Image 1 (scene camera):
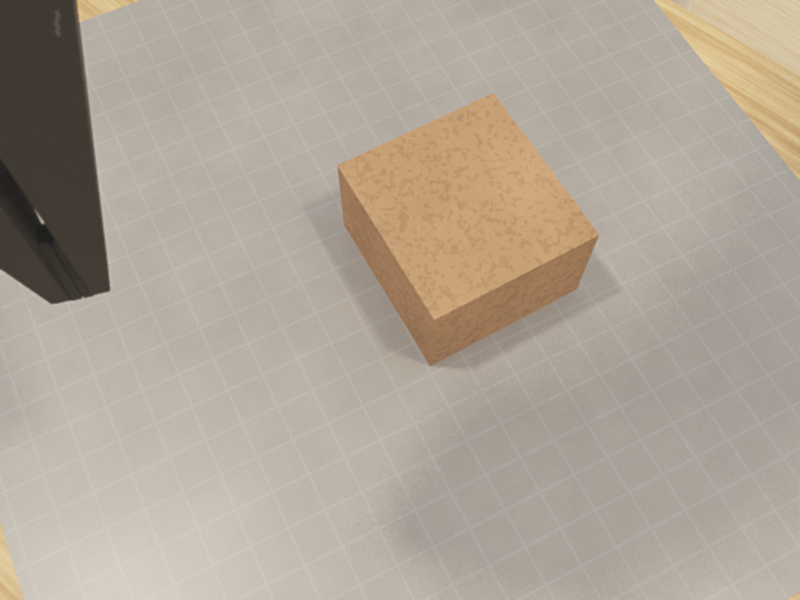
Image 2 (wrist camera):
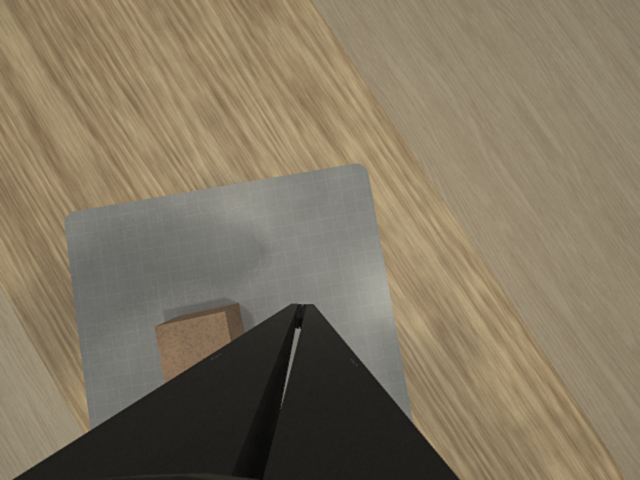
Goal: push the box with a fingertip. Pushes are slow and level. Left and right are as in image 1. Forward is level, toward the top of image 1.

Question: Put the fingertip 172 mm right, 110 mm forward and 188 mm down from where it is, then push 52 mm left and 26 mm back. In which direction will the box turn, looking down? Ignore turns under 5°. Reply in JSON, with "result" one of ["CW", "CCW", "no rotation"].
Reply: {"result": "CW"}
